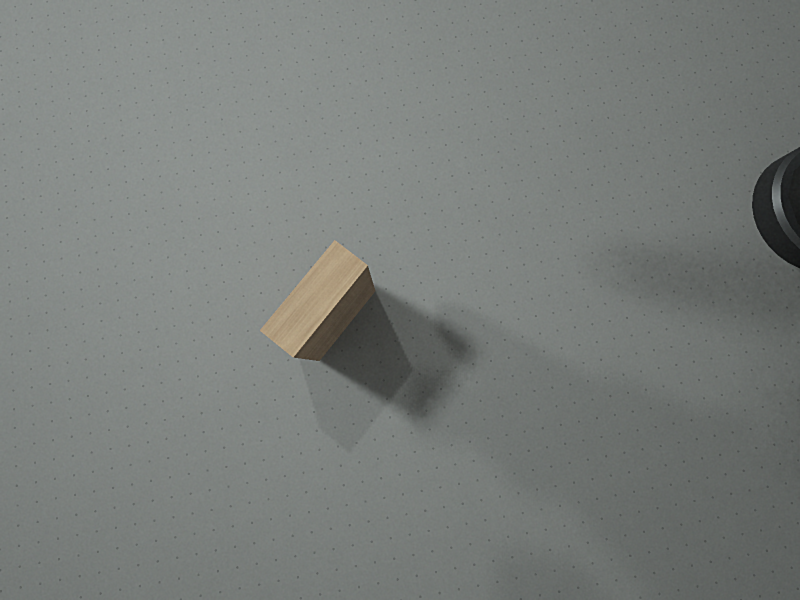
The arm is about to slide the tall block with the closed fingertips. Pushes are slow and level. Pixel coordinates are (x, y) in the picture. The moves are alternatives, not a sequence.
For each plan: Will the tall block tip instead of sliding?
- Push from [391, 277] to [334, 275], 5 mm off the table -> No
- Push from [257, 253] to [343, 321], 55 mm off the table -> Yes
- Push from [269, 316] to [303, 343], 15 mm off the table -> No
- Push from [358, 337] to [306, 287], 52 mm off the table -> Yes
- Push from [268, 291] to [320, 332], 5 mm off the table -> No
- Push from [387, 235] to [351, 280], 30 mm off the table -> No
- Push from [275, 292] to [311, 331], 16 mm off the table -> No
